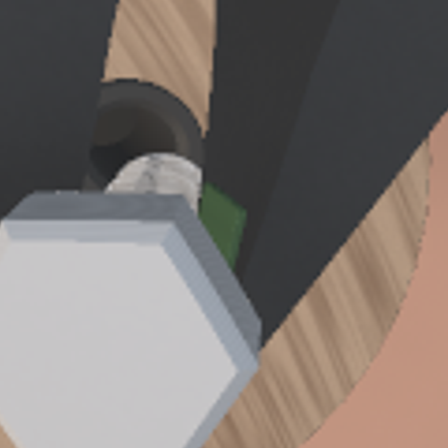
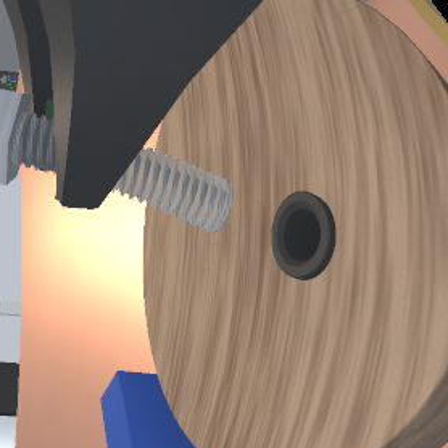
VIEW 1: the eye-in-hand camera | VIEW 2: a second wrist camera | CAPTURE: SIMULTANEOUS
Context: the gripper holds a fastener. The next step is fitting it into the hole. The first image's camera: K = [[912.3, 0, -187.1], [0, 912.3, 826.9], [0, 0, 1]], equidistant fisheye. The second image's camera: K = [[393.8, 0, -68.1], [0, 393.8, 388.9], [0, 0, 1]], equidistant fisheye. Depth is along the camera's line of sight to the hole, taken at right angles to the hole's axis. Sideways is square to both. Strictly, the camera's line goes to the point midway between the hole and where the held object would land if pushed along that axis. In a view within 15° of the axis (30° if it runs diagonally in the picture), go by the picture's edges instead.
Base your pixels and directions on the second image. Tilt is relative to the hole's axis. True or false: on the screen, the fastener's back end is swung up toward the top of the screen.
True
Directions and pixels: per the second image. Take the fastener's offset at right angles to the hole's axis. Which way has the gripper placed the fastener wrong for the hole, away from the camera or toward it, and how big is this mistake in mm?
Away from the camera, 0.8 mm.
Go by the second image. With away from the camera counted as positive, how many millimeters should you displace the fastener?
-0.8 mm
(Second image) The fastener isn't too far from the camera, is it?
Yes, it is.
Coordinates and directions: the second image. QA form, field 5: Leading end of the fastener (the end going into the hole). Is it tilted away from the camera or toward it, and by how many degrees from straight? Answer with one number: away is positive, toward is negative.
-15.8°
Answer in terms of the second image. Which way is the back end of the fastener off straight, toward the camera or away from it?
Away from the camera, by 15.8°.
